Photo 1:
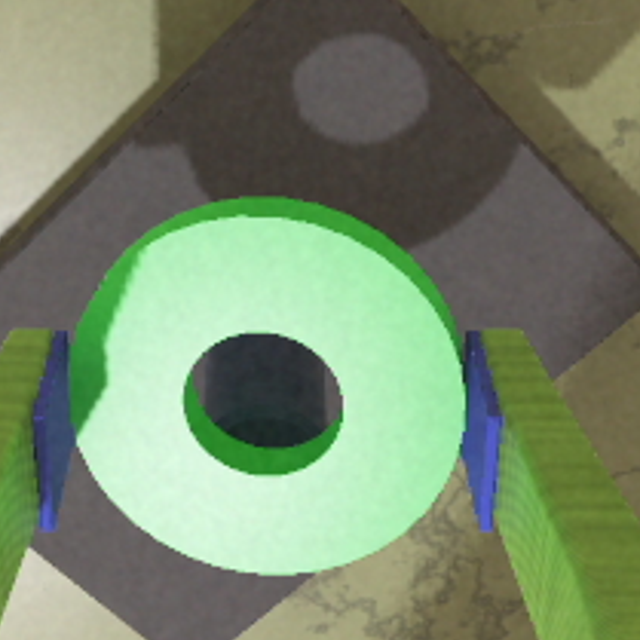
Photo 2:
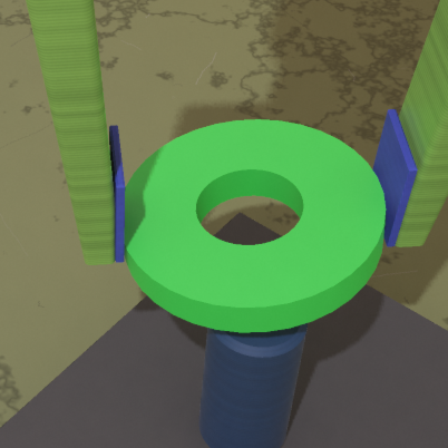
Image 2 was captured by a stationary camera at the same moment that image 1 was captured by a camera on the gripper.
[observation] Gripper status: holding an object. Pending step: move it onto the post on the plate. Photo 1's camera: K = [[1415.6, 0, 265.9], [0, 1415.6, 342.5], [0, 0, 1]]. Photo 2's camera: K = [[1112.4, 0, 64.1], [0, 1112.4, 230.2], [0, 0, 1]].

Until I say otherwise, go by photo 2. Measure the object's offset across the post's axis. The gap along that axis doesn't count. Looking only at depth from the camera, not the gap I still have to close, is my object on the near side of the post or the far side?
It's on the far side.
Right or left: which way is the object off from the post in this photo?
It's off to the left.
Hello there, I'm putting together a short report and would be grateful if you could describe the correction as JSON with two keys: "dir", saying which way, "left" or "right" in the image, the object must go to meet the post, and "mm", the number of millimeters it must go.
{"dir": "right", "mm": 3.9}
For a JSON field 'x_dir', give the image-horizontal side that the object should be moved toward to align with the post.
right
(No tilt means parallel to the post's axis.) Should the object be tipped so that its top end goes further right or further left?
right
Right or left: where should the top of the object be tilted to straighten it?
right
